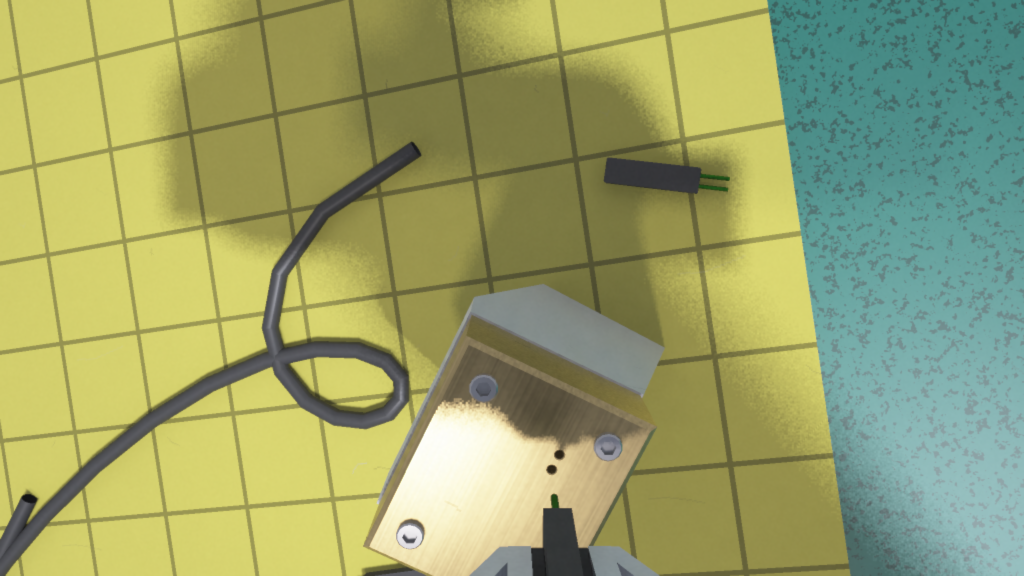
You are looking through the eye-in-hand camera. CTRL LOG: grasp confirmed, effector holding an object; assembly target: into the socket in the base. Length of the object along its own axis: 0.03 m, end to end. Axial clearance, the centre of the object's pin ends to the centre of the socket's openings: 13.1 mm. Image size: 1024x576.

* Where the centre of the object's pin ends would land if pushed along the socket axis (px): (549, 468)

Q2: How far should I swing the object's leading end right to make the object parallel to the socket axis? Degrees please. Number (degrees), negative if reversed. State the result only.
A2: 0
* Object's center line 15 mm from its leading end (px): (560, 562)

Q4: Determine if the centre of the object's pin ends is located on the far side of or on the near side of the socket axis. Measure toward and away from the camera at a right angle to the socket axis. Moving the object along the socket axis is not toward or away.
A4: Far side

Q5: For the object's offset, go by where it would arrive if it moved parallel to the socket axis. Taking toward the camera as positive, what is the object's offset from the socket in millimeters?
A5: -0.8 mm
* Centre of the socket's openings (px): (555, 462)
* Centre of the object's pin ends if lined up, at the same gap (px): (560, 499)

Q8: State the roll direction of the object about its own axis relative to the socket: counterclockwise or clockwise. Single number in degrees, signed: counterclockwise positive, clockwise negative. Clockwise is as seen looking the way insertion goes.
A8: 26

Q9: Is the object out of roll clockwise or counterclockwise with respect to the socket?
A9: Counterclockwise
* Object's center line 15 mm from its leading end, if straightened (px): (560, 562)
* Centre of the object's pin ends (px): (554, 506)
